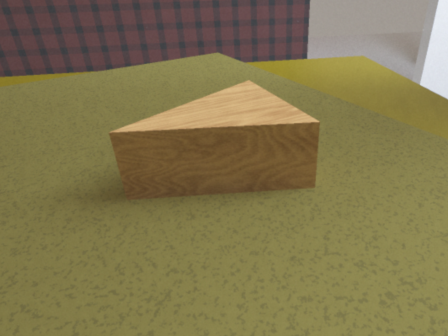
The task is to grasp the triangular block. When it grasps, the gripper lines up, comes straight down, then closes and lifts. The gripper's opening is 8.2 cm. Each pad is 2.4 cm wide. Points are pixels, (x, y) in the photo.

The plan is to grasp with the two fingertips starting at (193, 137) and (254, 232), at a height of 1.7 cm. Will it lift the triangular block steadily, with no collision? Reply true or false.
false
